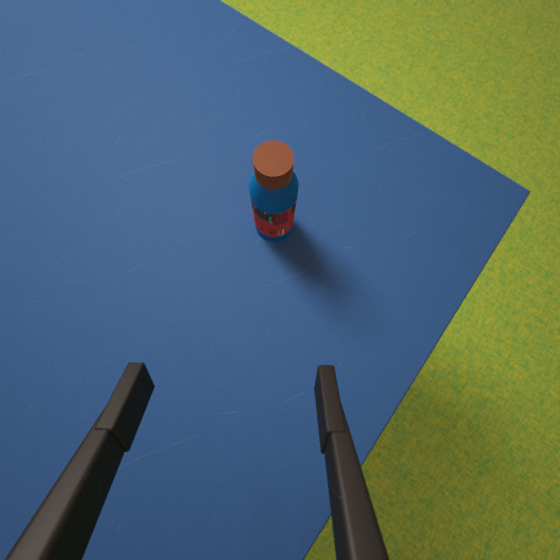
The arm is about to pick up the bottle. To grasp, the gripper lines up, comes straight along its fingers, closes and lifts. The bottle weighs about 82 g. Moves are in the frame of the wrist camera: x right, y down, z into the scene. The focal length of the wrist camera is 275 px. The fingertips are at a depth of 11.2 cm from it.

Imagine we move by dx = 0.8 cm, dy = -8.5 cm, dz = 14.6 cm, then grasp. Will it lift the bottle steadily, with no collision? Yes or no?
No

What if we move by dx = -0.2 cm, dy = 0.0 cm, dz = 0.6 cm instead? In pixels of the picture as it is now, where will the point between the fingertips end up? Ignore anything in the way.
(230, 371)

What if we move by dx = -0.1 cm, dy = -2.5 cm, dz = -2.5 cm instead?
(215, 323)

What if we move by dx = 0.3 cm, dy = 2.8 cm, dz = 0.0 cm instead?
(241, 444)

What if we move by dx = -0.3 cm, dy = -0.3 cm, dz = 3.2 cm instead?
(237, 348)

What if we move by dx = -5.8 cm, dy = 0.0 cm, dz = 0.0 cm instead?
(89, 375)

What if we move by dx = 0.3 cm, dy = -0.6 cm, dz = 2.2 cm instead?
(248, 348)

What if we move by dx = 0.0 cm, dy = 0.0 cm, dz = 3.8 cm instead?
(245, 351)

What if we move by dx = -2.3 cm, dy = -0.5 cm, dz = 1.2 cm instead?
(185, 354)
